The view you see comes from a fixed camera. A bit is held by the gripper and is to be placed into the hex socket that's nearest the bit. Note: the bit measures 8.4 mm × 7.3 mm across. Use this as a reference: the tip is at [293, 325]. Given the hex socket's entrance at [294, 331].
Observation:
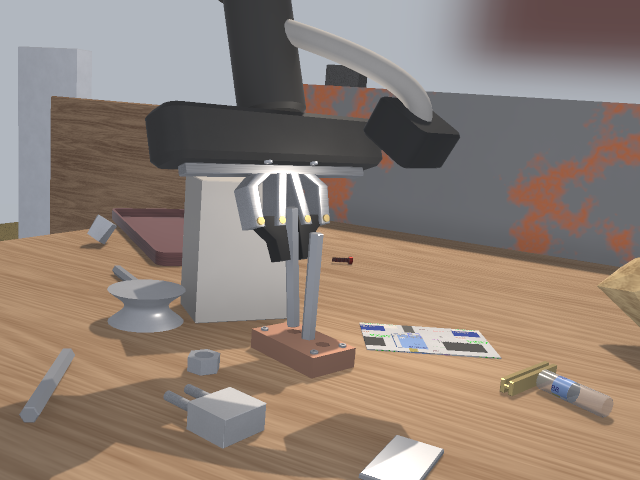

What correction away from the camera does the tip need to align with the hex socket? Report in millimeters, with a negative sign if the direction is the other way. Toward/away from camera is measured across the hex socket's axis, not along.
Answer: -2.9
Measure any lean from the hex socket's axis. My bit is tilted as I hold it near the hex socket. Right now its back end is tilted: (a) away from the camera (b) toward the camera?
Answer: b
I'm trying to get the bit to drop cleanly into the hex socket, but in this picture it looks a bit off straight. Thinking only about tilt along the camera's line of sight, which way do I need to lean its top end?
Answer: Away from the camera
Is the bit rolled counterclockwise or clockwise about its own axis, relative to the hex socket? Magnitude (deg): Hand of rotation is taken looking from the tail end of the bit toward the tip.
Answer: Can't tell exactly from this view: somewhere between 6° clockwise and 28° counterclockwise. I'd look again from closer, or from another side.
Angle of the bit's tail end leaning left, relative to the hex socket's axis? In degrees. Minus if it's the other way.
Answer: 5
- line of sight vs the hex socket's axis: 72°
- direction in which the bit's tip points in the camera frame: [0.00, 0.97, 0.23]
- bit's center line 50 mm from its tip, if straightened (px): [299, 245]
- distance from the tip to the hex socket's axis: 3.0 mm
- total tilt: 6°
